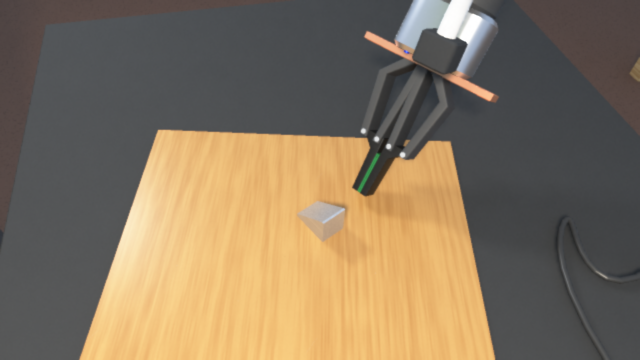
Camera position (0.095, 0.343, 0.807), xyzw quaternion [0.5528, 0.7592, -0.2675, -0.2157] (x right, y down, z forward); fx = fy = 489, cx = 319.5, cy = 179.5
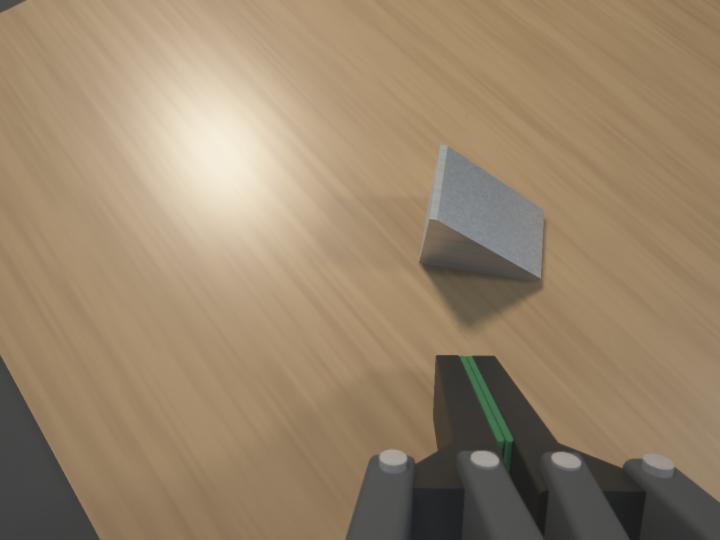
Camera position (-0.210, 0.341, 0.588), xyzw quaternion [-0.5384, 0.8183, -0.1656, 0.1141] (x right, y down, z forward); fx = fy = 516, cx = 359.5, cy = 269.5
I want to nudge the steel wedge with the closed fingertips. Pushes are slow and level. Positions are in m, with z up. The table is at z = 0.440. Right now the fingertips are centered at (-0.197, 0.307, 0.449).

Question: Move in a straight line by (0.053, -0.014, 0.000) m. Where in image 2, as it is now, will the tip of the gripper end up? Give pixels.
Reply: (423, 211)

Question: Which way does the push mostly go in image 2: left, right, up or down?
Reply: up

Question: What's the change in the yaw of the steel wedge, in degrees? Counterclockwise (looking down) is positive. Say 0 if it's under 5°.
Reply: -43

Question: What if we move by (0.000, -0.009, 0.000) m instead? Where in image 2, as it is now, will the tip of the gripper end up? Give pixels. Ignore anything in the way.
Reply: (494, 375)
